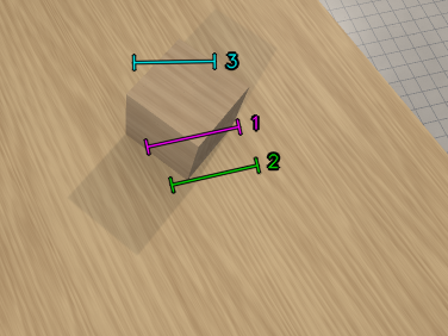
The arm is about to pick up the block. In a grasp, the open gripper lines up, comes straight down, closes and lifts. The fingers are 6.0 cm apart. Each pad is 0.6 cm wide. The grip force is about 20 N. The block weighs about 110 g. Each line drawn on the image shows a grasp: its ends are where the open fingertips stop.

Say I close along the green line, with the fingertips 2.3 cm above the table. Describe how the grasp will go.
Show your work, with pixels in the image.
Open fingertips: (171, 184) and (257, 165)
Way in: clear.
Between the pads: nothing. They close 0.5 cm to the side of it.
Answer: The fingers miss it, and close on air.
